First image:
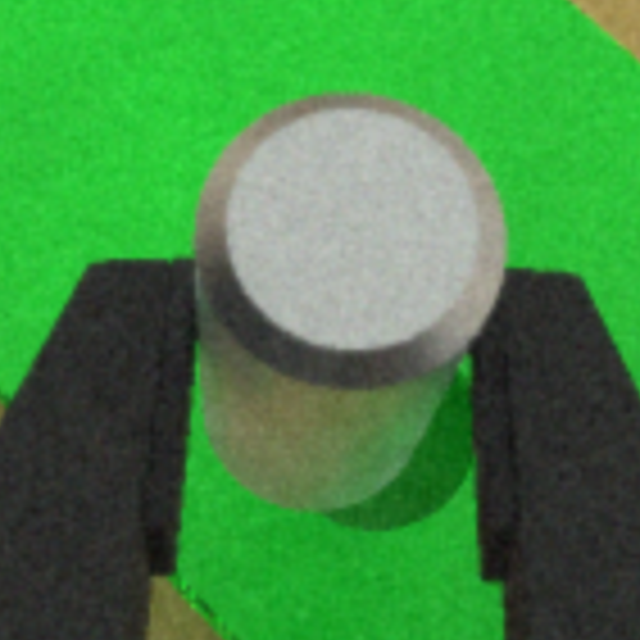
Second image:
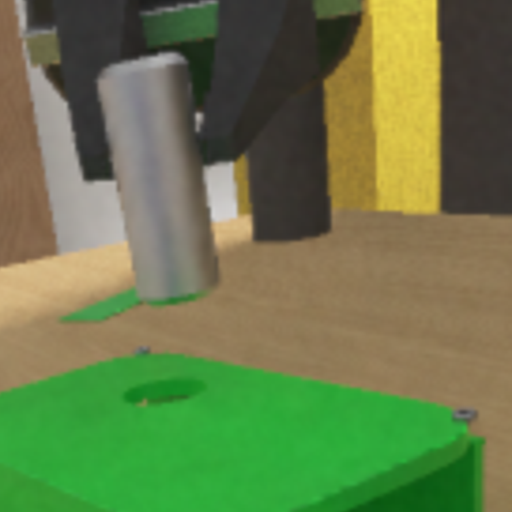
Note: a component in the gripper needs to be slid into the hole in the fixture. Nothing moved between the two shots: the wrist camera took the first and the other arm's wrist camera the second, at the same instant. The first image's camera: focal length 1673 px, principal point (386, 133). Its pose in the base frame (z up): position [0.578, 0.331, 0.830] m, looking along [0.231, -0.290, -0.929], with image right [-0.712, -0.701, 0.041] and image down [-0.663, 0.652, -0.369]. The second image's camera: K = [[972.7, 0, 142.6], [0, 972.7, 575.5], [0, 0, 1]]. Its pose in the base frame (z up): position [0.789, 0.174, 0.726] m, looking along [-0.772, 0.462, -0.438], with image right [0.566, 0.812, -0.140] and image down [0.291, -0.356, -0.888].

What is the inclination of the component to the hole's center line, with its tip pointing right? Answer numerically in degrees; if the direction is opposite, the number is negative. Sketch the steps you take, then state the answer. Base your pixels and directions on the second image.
Tip at (180, 297)
30 mm back along its center line: (157, 159)
If it were straight, that would be at (163, 158)
The difference has a component of 6.7 px left
At about 4.59 px/mm, that's 6.7 / 4.59 = 1.5 mm
Its upper end leans asin(1.5 / 30) = 3° that way, so its tip points right
=> +3
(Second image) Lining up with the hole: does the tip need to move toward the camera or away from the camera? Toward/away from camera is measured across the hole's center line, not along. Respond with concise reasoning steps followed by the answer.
Tip at (180, 297), hole at (164, 391)
Gap along the axis ≈ 21.1 mm
Pushed straight in, it lands at (191, 385)
Its miss has a component of 1.4 px away from the camera
Scale that way ≈ 1.13 px/mm
Offset = 1.4 / 1.13 = 1.2 mm
=> Toward
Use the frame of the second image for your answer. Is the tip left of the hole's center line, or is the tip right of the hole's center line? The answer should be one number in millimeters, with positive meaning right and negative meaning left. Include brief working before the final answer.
Tip at (180, 297), hole at (164, 391)
Gap along the axis ≈ 21.1 mm
Pushed straight in, it lands at (191, 385)
Its miss has a component of 27.7 px right
Scale that way ≈ 4.16 px/mm
Offset = 27.7 / 4.16 = 6.7 mm
=> +6.7
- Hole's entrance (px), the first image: (375, 425)
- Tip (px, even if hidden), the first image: (313, 403)
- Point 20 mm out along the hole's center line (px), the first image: (383, 379)
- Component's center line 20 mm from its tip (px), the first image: (326, 346)
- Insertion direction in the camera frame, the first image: [-0.04, 0.37, 0.93]
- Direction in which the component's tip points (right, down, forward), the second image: [0.19, 0.88, 0.43]
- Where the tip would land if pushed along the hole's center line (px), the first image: (312, 449)
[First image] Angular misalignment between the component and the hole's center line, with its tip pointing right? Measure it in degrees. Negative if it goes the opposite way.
-3
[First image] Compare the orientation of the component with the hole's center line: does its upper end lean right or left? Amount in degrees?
Right, 3 degrees
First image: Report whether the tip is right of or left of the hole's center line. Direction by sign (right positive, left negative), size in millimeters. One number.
-6.3
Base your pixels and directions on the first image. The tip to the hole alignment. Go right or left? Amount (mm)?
Right, 6.3 mm
